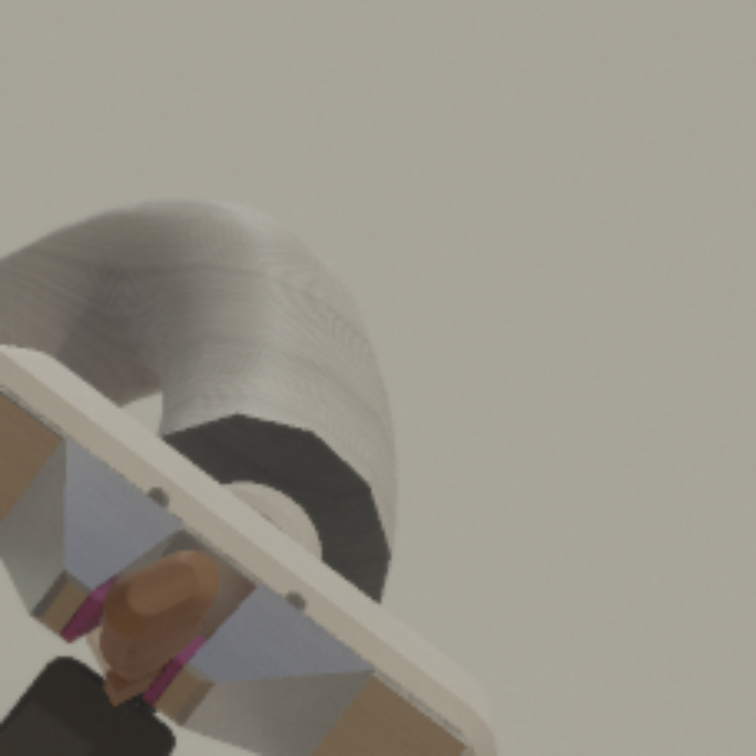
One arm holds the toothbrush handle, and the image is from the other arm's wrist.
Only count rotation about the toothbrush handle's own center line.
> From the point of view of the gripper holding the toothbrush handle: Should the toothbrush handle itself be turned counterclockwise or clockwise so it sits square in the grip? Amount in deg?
clockwise, 26°
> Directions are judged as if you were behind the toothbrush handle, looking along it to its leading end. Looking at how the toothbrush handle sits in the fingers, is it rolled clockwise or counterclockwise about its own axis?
counterclockwise
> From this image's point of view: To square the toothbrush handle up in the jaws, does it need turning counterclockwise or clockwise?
counterclockwise
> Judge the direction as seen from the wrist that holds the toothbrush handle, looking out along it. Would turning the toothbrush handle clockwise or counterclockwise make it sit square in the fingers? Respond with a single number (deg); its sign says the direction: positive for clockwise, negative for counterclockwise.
26
